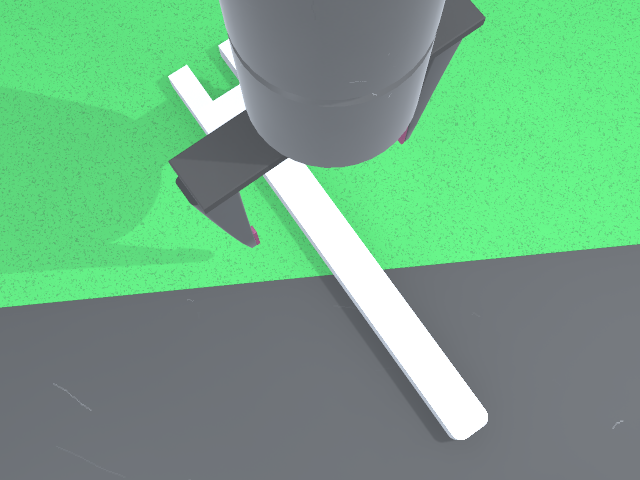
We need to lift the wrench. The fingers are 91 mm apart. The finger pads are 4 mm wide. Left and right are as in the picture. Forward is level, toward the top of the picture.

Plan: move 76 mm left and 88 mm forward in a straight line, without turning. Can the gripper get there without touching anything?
Yes
